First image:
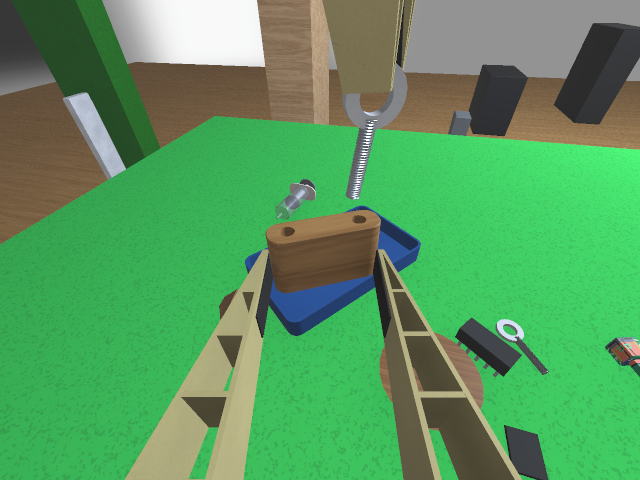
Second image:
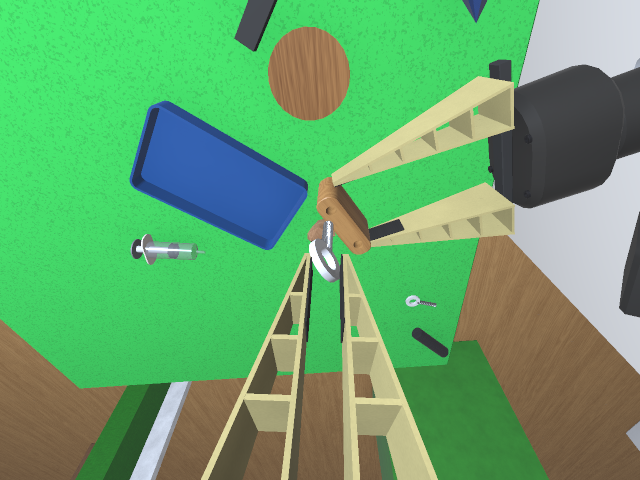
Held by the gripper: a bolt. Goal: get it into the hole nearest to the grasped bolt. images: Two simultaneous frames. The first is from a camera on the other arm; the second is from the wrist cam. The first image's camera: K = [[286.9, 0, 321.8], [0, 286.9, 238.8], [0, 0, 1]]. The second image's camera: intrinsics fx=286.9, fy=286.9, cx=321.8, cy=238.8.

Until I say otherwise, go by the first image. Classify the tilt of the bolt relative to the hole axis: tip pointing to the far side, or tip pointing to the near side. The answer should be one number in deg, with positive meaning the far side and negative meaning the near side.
1
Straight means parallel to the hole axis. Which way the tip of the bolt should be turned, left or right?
It should be turned to the right.
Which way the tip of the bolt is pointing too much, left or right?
It points too much to the left.
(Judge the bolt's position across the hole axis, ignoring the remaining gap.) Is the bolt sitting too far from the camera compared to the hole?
Yes
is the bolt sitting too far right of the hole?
no
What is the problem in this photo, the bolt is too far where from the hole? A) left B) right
A
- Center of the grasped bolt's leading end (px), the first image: (352, 196)
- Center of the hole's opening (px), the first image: (358, 219)
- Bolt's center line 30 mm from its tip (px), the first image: (368, 121)
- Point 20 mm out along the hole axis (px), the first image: (361, 175)
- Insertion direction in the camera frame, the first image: [0.02, 0.79, 0.61]
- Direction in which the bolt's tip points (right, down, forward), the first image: [-0.12, 0.76, 0.64]
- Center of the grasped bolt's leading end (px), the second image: (328, 225)
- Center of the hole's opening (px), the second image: (331, 210)
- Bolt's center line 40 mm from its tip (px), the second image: (325, 262)
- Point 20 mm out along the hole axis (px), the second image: (330, 230)
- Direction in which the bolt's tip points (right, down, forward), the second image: [0.05, -0.47, 0.88]
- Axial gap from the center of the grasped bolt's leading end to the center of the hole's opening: 9.8 mm
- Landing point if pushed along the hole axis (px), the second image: (328, 216)
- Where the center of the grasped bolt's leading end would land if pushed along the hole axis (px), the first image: (351, 216)
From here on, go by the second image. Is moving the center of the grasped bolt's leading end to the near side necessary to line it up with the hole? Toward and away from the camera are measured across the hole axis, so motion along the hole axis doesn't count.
Yes
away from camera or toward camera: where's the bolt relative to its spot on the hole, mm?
away from camera, 3.6 mm
